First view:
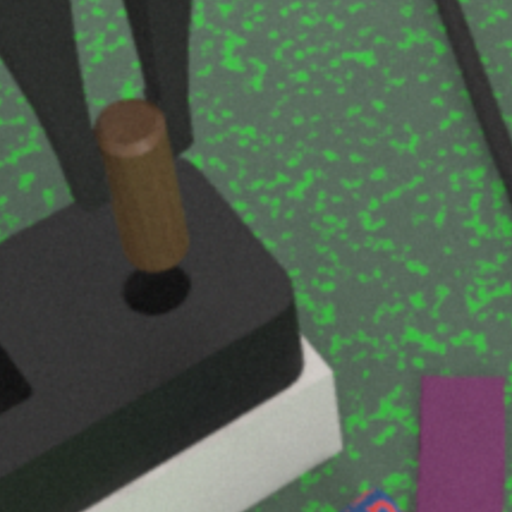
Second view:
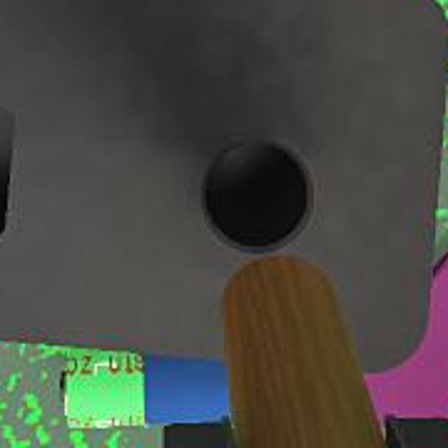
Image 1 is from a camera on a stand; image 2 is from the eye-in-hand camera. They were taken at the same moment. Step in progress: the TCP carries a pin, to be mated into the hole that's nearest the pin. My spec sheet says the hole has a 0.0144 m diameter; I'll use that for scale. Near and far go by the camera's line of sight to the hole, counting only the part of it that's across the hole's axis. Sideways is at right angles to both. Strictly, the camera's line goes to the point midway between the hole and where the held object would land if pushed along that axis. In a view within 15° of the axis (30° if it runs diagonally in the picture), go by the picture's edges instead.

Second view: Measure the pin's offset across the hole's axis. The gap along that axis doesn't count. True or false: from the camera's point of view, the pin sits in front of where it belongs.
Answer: False
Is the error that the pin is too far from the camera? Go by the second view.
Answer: Yes
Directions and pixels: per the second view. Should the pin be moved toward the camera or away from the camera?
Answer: toward the camera
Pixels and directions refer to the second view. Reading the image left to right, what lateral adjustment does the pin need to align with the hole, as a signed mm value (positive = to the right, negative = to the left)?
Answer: +3 mm
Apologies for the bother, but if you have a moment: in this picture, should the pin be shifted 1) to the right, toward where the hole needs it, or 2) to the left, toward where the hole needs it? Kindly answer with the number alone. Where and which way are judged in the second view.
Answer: 1
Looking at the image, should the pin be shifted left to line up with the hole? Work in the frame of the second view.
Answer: No
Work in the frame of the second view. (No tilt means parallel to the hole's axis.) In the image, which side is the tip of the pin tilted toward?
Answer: Right
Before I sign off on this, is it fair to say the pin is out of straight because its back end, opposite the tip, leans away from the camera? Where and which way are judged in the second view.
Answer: Yes
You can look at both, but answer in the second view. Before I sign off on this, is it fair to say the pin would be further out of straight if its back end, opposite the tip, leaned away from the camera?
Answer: Yes
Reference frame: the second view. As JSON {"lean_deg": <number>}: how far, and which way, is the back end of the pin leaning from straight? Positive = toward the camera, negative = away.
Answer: {"lean_deg": -4}
